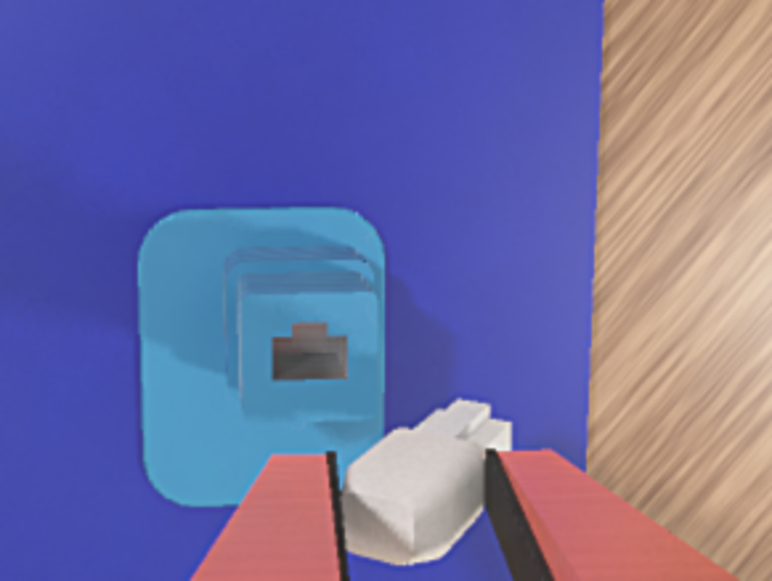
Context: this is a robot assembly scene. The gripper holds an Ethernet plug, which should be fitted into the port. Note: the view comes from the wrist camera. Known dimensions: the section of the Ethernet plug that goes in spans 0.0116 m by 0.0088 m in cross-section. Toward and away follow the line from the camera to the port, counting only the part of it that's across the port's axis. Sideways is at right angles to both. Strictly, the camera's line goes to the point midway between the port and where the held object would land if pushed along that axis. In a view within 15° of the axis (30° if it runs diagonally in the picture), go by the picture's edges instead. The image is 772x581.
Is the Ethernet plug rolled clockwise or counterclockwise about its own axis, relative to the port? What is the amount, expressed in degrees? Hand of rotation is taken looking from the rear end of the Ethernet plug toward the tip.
0°
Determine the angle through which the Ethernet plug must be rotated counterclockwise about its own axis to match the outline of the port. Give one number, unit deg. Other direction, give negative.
0
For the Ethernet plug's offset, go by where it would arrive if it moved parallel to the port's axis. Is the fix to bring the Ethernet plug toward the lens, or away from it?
Toward the lens, 19.5 mm.
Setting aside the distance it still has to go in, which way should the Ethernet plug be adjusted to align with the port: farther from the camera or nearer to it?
Nearer
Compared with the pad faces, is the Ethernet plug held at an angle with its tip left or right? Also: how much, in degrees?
30° right
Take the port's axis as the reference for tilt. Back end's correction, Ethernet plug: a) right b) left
a
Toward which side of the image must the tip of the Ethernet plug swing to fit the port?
Left
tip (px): x=474, y=435
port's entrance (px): x=309, y=358
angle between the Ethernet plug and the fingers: 30°
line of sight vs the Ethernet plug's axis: 30°
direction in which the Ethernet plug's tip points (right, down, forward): [0.51, -0.18, 0.84]
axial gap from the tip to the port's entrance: 11.3 mm
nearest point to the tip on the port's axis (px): x=317, y=379
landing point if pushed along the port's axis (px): x=457, y=411
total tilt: 35°
